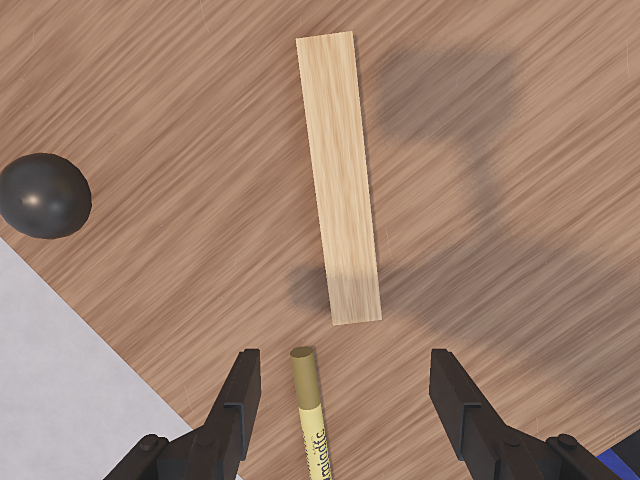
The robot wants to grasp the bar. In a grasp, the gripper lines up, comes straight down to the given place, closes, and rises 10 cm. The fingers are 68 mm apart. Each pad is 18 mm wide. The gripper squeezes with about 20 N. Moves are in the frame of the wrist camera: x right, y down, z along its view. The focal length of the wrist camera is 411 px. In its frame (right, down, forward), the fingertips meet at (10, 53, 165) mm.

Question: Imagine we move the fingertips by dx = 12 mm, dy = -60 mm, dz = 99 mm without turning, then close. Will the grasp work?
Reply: Yes.

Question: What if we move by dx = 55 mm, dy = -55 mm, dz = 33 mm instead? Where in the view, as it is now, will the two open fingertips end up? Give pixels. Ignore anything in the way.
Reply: (383, 235) and (524, 235)

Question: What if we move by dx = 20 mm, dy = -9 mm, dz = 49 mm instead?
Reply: (312, 324) and (442, 324)
